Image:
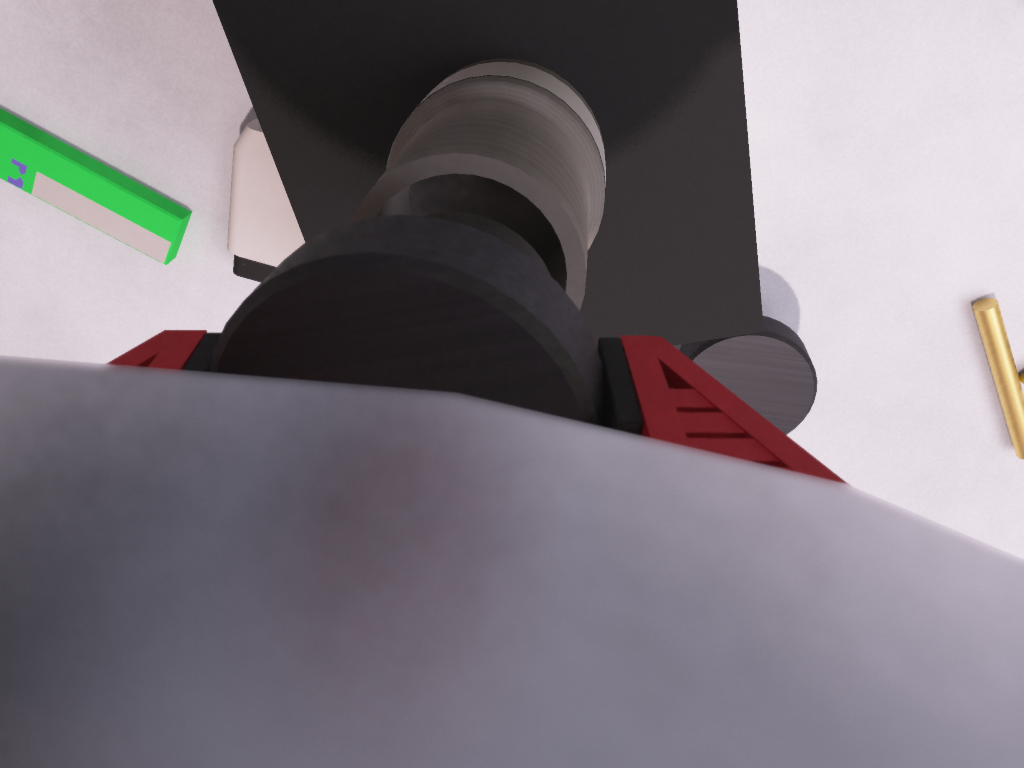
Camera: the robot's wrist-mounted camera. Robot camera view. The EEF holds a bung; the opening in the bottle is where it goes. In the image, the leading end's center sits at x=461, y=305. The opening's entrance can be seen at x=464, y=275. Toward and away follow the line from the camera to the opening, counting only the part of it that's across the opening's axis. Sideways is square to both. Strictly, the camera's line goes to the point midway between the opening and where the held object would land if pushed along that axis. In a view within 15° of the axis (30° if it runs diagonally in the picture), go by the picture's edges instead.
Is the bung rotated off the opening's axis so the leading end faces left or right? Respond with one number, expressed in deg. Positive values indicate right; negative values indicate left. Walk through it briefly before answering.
Leading end at x=461, y=305
10 mm back along its center line: x=443, y=344
If it were straight, that would be at x=447, y=345
The difference has a component of 3.6 px left
At about 9.09 px/mm, that's 3.6 / 9.09 = 0.4 mm
Its back end leans asin(0.4 / 10) = 2° that way, so its leading end points right
Final answer: 2
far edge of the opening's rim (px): x=434, y=357
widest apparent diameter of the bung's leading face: 195 px
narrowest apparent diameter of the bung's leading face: 171 px
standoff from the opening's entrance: 8.4 mm
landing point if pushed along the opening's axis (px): x=471, y=277
